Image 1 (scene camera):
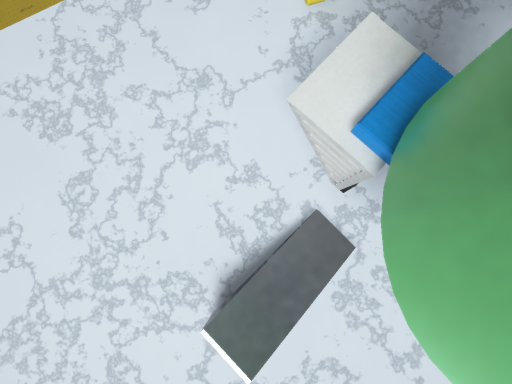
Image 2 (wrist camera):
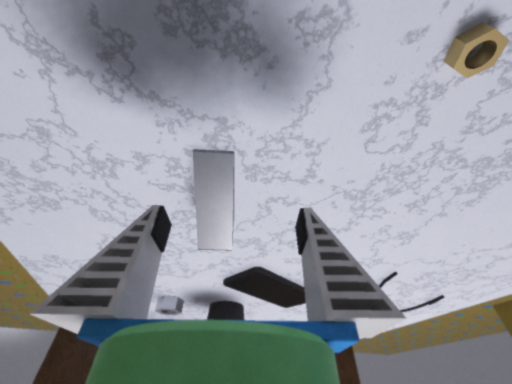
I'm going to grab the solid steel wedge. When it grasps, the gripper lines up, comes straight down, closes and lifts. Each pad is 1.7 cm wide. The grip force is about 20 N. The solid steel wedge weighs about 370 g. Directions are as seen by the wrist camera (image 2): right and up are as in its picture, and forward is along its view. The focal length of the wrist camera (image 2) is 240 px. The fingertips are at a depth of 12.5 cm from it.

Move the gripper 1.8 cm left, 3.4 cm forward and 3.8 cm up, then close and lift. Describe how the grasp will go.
The fingers miss it, and close on air.

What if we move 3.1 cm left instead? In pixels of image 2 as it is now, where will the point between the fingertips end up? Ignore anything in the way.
(173, 216)

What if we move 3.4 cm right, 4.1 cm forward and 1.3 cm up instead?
(288, 192)
